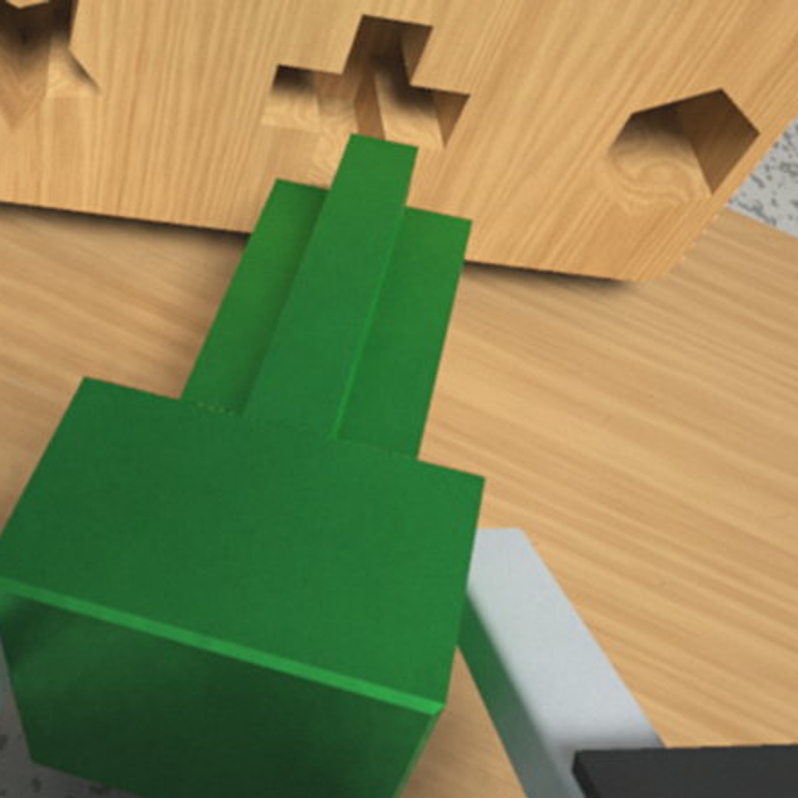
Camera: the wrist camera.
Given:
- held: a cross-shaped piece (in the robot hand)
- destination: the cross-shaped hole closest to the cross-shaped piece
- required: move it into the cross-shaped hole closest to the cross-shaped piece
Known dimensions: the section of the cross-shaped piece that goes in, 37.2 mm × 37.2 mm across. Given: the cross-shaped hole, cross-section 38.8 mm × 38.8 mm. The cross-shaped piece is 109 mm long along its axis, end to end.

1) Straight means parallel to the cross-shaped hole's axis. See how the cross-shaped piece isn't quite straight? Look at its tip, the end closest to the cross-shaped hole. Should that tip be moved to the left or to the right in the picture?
Left

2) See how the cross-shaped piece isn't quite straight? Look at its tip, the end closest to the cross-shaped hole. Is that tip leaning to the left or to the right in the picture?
Right

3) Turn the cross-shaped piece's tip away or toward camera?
toward

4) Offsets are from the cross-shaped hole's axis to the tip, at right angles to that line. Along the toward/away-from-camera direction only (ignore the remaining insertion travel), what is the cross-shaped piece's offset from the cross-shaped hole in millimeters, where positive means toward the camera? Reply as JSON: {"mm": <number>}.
{"mm": -7}

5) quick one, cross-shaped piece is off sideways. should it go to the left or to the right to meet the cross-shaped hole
to the right

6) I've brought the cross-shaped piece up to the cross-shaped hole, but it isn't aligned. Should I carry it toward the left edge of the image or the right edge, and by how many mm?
The right edge, 3 mm

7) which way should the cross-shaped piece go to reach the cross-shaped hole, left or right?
right

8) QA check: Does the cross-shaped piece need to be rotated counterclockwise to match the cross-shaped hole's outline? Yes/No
No
